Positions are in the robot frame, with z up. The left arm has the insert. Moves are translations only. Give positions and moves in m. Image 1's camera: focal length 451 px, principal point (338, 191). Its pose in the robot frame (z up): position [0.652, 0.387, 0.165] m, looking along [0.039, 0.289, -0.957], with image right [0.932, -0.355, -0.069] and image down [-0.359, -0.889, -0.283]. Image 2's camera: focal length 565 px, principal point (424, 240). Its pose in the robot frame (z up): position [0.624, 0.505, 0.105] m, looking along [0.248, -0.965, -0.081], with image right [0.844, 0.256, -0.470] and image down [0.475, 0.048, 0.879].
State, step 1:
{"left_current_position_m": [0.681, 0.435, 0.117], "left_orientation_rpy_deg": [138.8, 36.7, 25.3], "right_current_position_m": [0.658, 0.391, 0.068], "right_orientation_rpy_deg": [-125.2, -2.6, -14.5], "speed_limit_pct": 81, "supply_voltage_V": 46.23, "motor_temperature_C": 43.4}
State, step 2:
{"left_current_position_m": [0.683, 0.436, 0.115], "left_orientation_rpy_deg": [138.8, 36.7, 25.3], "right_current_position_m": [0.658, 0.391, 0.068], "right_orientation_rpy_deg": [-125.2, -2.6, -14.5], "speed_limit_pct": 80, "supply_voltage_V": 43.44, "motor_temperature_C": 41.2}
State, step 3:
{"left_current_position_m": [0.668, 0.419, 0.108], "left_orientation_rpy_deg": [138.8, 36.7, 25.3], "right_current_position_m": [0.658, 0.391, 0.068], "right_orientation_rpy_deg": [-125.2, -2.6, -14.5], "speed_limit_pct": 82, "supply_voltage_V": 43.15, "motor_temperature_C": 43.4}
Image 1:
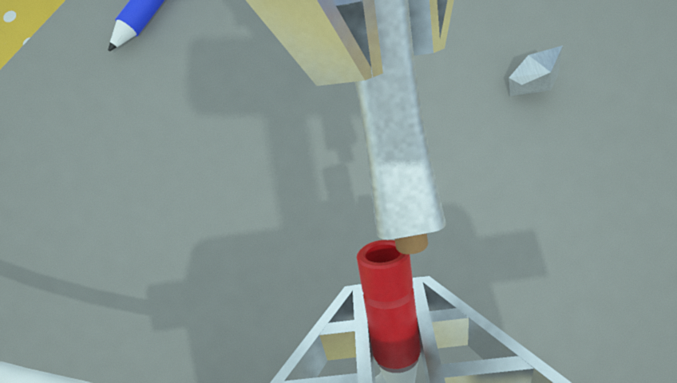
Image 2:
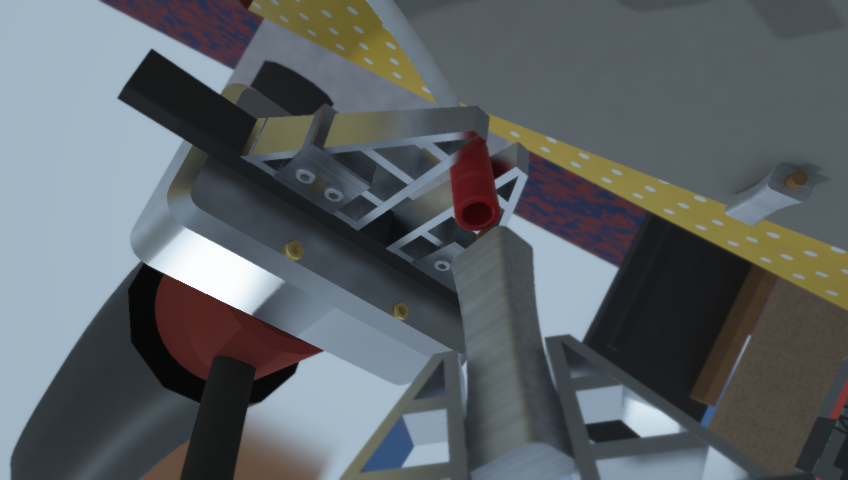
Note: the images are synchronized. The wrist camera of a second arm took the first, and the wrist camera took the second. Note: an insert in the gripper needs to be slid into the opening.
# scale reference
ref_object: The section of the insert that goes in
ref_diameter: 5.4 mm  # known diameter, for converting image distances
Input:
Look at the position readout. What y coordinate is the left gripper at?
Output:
0.419 m
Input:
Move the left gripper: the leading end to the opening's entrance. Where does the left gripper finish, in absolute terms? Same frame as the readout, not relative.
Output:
[0.663, 0.420, 0.105]
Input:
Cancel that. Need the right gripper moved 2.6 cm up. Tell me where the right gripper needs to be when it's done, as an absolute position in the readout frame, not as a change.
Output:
[0.658, 0.391, 0.094]
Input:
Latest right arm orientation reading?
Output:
[-125.2, -2.6, -14.5]
